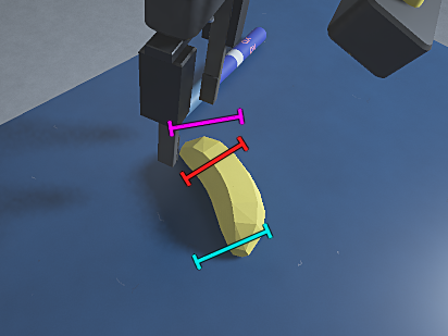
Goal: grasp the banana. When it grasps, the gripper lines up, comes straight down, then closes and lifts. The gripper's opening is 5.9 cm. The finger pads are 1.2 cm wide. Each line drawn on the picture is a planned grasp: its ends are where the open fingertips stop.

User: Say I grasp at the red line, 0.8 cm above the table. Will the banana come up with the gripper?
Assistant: Yes
